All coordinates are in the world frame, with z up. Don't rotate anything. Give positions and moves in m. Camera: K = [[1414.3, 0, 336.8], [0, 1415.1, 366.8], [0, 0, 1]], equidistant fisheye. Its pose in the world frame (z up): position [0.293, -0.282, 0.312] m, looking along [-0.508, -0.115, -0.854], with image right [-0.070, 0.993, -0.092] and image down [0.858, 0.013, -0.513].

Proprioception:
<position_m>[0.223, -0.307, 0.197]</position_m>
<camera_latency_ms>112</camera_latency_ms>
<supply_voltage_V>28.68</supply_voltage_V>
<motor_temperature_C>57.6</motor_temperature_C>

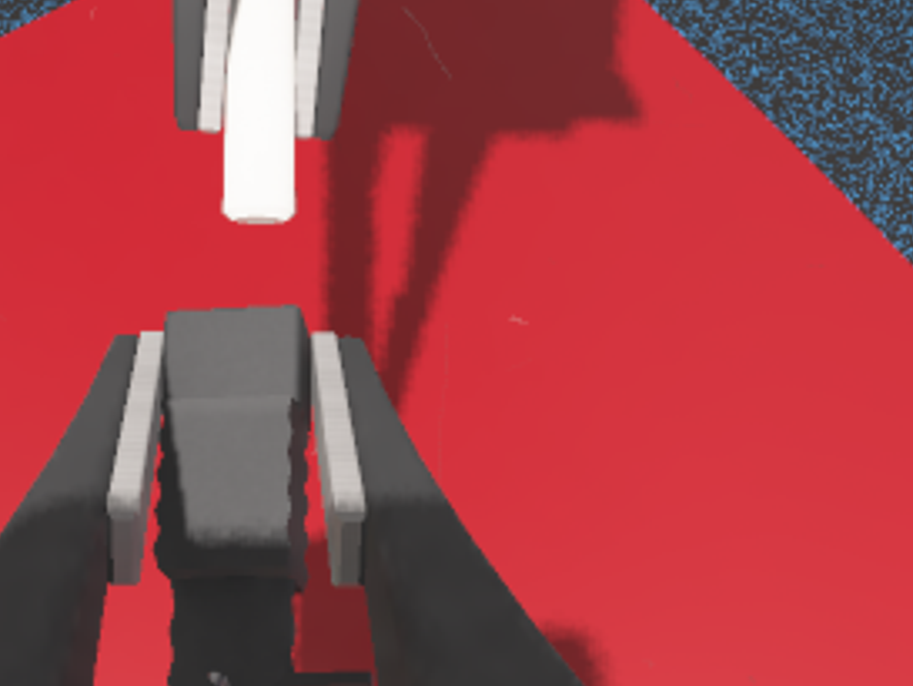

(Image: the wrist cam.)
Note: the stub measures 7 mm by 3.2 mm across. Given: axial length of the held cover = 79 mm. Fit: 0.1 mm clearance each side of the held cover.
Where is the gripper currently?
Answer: [0.223, -0.307, 0.197]
